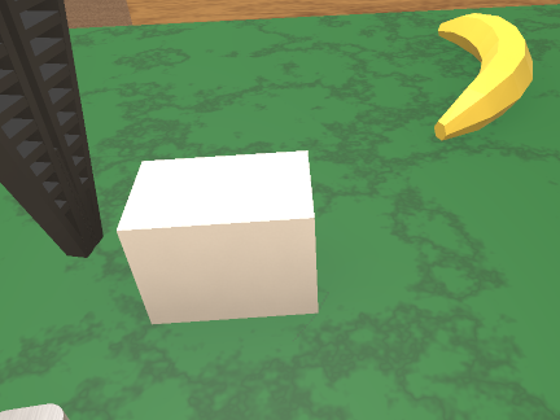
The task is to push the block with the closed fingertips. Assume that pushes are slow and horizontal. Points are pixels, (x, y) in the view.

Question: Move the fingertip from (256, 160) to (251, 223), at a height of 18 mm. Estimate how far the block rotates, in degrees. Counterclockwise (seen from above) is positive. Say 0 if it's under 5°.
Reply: -18
